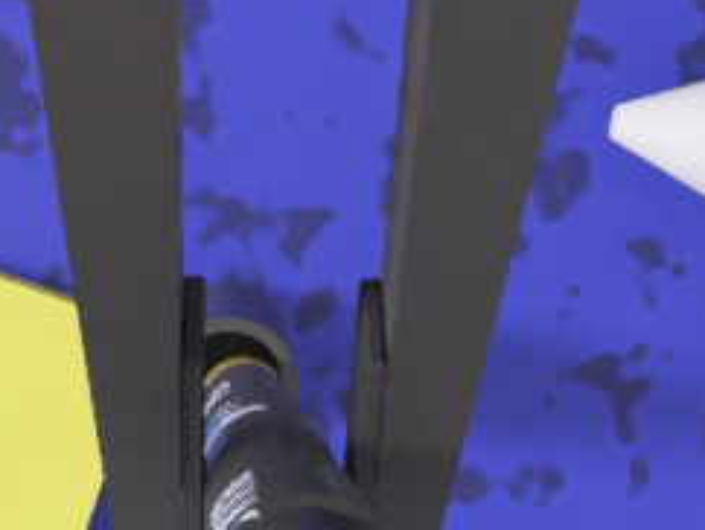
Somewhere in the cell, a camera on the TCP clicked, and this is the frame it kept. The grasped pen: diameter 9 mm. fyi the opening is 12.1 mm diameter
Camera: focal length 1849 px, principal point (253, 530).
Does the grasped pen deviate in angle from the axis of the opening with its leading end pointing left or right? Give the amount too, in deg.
1° left
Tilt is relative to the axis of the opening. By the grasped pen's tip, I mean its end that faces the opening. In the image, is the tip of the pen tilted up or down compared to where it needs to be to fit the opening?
down
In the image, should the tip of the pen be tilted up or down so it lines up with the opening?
up
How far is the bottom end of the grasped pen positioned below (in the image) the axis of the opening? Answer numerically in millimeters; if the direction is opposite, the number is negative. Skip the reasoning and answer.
1
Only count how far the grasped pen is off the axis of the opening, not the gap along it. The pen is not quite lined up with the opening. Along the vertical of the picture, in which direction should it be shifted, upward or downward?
Upward
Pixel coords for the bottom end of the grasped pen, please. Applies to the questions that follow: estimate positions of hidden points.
(242, 398)
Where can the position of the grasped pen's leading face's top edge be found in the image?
(242, 366)
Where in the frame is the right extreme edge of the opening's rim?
(284, 386)
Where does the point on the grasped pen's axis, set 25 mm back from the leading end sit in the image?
(249, 418)
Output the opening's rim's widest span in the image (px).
111
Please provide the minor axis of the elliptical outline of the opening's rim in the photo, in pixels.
109
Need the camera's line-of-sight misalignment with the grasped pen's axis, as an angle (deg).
4
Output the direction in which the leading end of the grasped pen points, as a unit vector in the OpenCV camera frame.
[-0.03, -0.14, 0.99]
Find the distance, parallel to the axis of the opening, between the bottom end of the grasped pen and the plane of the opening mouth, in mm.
Hard to tell when looking along the axis: probably 0 to 9 mm. A look from the side would settle it.
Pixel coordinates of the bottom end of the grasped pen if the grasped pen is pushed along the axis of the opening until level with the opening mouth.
(242, 395)
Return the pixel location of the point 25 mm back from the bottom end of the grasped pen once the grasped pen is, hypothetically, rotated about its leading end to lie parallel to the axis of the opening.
(245, 443)
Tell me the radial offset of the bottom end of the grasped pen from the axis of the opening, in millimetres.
2
